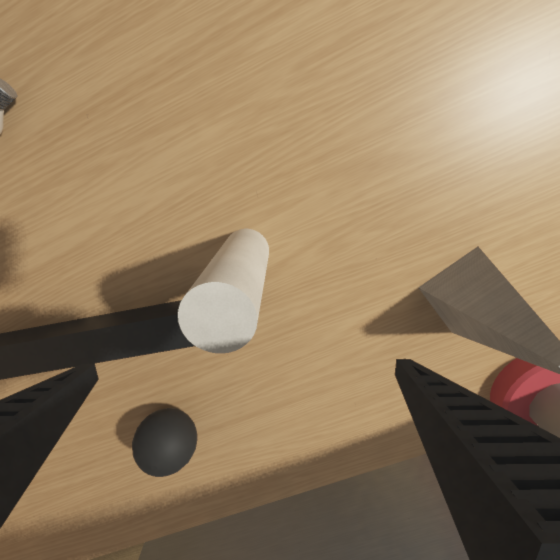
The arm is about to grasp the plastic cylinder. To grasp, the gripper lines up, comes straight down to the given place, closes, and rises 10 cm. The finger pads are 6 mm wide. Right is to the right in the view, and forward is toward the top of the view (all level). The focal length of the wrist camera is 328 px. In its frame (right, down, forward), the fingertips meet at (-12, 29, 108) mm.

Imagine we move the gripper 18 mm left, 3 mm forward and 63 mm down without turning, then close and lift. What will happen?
It's held firmly, and lifts cleanly.

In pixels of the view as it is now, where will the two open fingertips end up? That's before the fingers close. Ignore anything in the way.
(128, 292) and (321, 288)

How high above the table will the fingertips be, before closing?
93 mm

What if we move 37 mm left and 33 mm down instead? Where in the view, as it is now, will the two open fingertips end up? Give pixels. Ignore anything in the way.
(50, 324) and (280, 320)

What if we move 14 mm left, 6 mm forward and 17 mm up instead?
(10, 390) and (366, 385)

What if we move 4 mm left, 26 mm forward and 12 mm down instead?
(88, 284) and (379, 278)

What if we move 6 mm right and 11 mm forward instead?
(107, 341) and (417, 335)

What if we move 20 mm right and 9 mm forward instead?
(154, 348) and (462, 343)

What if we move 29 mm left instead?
(10, 370) and (305, 366)

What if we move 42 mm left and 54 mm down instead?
(72, 304) and (272, 300)
